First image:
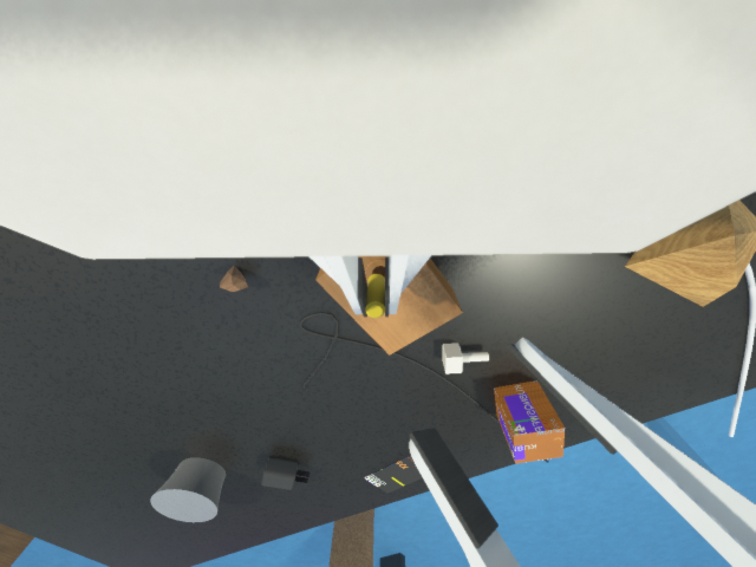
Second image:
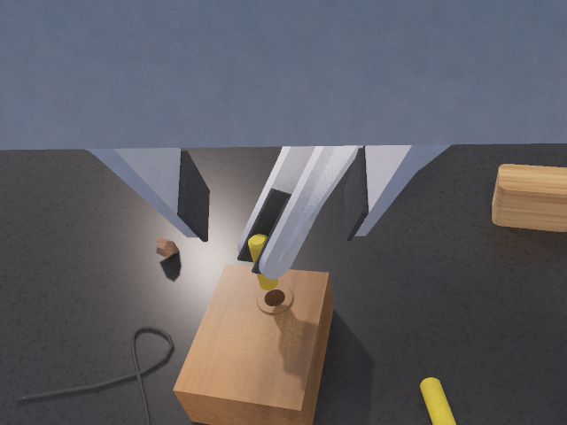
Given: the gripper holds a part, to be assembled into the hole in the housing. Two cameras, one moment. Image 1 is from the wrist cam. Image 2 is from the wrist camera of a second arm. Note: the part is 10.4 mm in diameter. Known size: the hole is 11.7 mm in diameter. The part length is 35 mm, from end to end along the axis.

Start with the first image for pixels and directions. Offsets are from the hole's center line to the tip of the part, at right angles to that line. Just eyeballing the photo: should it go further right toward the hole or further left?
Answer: It should go further right.
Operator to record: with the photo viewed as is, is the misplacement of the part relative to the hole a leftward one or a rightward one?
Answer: Leftward
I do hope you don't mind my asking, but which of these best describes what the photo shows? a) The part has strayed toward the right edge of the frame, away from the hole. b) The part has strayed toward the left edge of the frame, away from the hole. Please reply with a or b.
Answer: b
